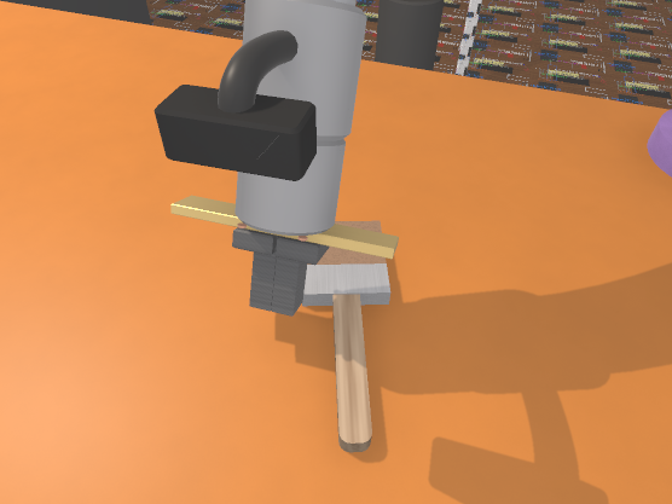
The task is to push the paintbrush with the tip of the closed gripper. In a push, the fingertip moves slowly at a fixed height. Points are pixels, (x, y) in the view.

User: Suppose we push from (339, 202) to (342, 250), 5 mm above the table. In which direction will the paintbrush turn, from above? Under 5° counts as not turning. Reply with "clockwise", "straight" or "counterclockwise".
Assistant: straight
